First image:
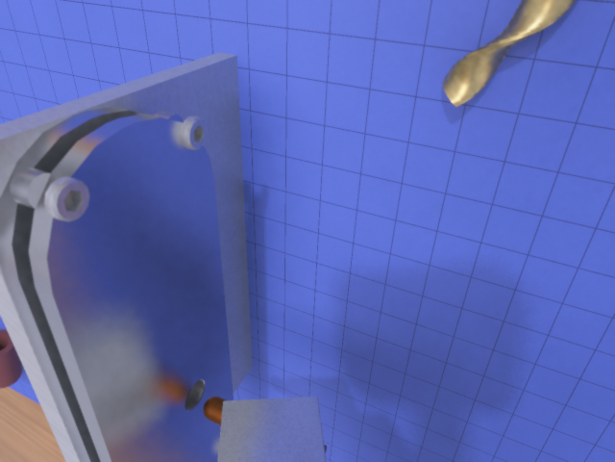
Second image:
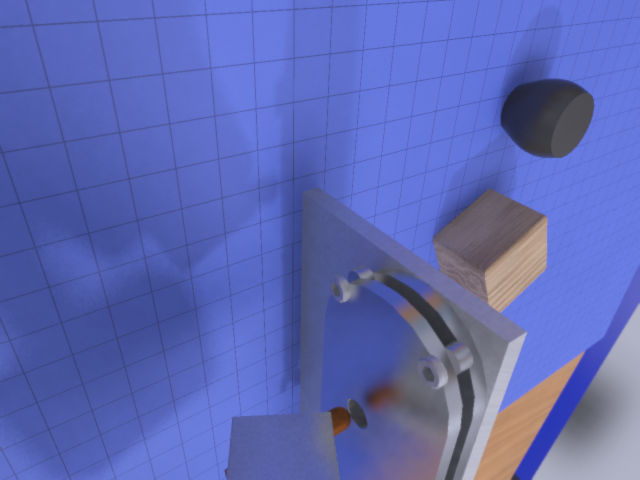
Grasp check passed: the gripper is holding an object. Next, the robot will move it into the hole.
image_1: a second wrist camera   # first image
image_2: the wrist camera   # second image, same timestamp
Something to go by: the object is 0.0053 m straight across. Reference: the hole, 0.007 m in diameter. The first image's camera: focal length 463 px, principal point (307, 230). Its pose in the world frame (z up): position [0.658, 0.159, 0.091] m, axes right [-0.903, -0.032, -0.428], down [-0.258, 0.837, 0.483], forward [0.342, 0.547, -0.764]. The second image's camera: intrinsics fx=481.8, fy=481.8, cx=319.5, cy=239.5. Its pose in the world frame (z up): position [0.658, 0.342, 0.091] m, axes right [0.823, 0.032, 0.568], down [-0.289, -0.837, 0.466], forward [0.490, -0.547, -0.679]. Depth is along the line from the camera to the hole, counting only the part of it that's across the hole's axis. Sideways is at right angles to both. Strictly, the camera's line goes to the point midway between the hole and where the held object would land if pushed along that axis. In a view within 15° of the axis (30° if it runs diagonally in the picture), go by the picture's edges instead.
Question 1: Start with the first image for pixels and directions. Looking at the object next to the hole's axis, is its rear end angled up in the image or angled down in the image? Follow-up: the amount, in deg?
0°

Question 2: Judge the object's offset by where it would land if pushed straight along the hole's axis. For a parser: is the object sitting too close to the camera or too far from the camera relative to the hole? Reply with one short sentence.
It is too far from the camera.

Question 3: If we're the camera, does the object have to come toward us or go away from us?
toward us

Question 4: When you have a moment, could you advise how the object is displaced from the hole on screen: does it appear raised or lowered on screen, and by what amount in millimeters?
Lowered, 0.8 mm

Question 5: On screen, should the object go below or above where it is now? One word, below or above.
above

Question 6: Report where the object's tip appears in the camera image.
(205, 404)

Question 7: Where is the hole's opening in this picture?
(195, 395)

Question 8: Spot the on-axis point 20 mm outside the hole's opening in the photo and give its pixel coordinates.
(272, 431)

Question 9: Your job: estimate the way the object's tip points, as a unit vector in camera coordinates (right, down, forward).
[-0.90, -0.26, 0.34]

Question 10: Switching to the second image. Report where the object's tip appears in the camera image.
(348, 413)

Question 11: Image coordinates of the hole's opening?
(357, 414)

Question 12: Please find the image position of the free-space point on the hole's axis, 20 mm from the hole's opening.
(281, 458)

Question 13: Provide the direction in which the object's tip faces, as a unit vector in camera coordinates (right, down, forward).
[0.82, -0.29, 0.49]

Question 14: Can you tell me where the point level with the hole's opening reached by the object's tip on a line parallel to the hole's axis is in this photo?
(357, 408)

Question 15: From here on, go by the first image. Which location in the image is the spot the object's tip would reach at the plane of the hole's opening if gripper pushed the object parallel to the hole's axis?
(196, 400)

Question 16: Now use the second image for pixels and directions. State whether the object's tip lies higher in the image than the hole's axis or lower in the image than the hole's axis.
higher
